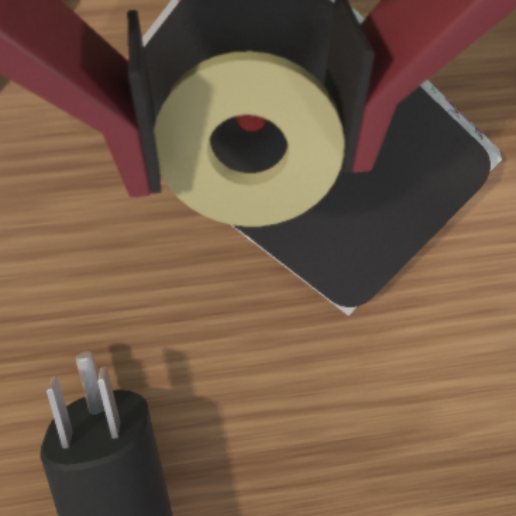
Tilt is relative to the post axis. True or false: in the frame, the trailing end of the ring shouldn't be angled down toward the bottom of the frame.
True
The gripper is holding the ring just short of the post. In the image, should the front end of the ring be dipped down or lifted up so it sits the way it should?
down
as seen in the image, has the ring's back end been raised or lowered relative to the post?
it's been lowered.
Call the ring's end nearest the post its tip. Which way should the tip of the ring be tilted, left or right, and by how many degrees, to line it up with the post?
Left, 7 degrees
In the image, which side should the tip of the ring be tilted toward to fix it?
Left
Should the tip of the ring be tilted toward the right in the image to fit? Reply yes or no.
no
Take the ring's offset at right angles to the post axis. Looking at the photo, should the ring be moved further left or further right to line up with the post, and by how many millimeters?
Further right, 1.3 mm
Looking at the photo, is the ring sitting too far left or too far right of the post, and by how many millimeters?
Too far left, 1.3 mm
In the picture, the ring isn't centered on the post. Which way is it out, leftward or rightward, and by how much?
Leftward, 1.3 mm
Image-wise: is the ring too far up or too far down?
Too far down
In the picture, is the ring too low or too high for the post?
It's too low in the picture.
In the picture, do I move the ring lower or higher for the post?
Move it higher in the picture.
